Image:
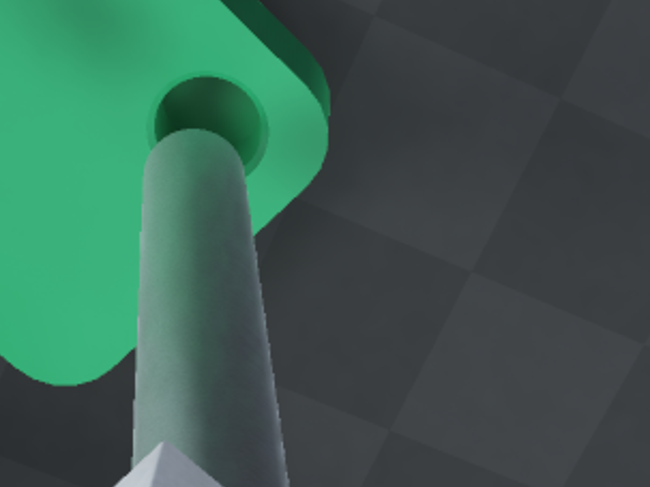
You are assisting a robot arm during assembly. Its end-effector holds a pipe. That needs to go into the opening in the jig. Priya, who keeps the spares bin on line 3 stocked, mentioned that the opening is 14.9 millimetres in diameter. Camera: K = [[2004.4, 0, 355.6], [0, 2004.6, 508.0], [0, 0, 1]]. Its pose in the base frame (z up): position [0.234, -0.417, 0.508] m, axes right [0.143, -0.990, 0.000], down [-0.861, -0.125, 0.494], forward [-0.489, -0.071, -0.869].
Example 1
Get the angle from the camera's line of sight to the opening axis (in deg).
19.4 deg
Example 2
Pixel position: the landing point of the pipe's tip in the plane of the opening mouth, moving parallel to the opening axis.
(203, 131)
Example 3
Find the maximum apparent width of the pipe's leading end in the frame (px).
102 px
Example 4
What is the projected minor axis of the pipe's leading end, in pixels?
98 px
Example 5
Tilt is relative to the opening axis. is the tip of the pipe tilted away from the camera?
yes
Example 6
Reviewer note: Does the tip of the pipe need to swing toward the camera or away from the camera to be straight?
The tip needs to swing 6.4° toward the camera.
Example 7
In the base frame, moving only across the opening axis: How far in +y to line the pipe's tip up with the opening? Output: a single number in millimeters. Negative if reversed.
-0.5
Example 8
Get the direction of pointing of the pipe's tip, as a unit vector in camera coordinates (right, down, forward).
[-0.09, -0.41, 0.91]
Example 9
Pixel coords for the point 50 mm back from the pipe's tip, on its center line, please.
(200, 298)
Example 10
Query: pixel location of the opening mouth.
(207, 131)
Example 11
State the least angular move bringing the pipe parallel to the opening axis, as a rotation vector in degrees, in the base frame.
[-4, -6, 0]
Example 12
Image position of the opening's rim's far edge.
(197, 180)
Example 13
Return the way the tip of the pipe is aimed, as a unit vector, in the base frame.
[-0.11, 0.07, -0.99]
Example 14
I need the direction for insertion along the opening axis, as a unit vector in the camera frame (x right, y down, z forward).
[0.00, -0.49, 0.87]
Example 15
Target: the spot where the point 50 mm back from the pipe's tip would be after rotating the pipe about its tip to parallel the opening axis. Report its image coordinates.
(161, 340)
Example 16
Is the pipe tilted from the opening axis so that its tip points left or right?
left
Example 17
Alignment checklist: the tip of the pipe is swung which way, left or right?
left
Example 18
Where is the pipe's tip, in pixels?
(194, 178)
